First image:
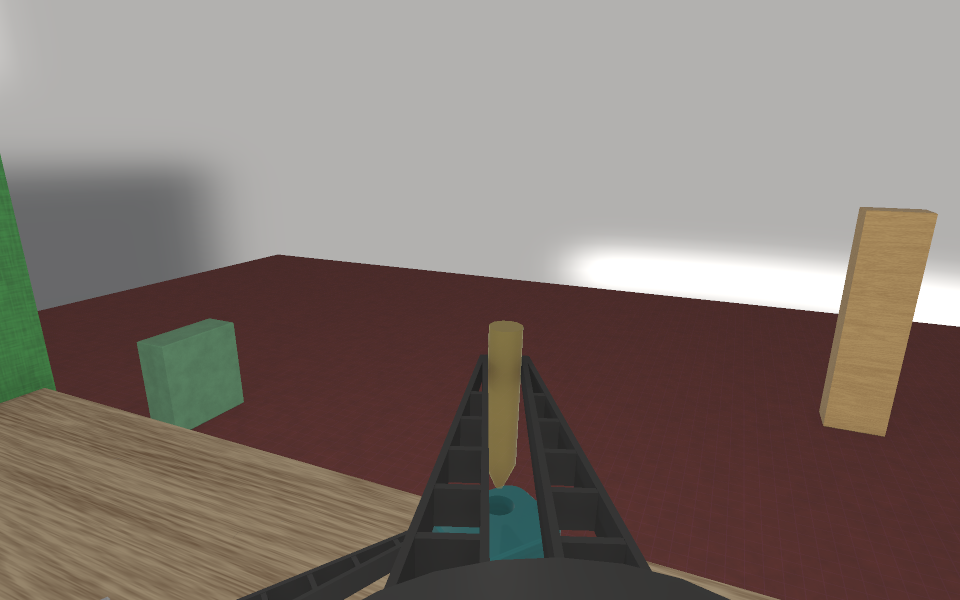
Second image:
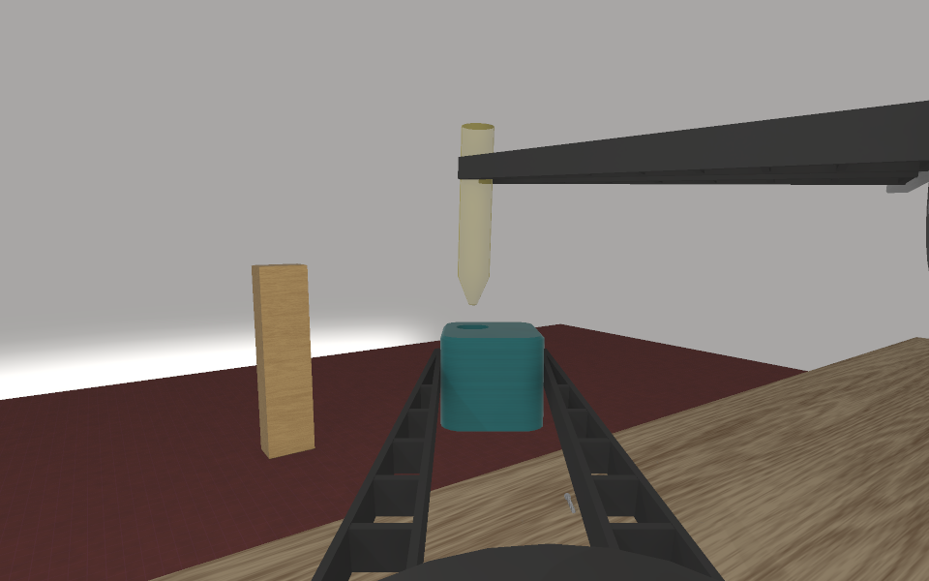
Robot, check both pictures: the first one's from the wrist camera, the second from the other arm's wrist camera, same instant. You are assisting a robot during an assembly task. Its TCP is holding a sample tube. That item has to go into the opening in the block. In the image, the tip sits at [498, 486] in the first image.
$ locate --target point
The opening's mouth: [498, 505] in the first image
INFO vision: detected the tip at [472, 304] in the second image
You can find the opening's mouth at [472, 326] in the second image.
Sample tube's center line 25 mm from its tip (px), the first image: [501, 422]
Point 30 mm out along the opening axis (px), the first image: [501, 428]
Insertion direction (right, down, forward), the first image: [-0.03, 0.96, 0.28]
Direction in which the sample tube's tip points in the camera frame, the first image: [-0.03, 0.95, 0.31]
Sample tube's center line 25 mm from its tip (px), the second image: [474, 230]
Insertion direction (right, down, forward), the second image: [0.00, 1.00, 0.10]
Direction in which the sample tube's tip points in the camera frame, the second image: [-0.03, 0.99, 0.12]
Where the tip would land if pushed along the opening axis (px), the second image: [472, 327]
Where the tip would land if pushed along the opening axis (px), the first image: [498, 505]

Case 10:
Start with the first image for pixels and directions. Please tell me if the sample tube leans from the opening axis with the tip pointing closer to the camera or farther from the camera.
Farther

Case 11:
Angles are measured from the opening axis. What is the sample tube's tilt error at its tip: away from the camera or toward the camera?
The tip is off by 1.9° away from the camera.
